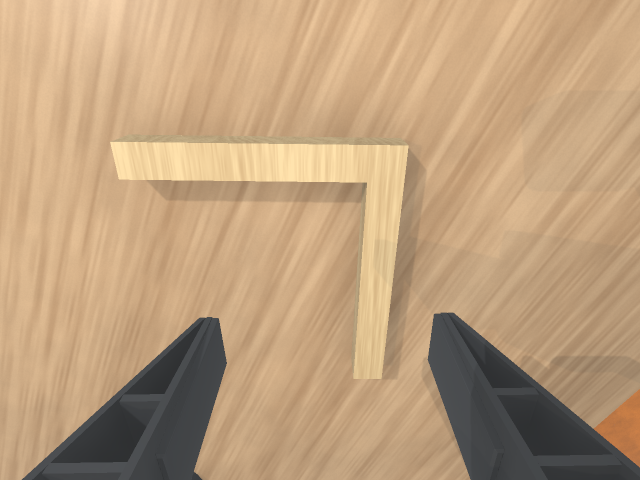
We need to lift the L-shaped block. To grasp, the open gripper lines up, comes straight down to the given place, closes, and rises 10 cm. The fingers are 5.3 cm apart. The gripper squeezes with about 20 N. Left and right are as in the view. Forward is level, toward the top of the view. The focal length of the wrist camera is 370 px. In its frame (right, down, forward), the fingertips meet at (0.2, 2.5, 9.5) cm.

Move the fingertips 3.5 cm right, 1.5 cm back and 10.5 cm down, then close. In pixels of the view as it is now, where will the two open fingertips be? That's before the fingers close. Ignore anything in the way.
(339, 227) and (439, 225)

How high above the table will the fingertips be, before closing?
1.0 cm

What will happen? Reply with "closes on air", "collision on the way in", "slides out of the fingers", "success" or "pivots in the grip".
success

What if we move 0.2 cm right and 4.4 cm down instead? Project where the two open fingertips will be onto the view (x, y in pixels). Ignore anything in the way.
(257, 257) and (402, 254)

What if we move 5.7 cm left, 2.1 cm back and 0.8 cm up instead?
(9, 422) and (210, 418)

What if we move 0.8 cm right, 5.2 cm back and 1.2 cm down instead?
(271, 434) and (424, 431)

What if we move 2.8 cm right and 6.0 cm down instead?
(328, 238) and (459, 235)

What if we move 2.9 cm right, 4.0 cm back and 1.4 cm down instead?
(333, 404) and (491, 401)

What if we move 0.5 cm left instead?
(206, 339) and (411, 335)
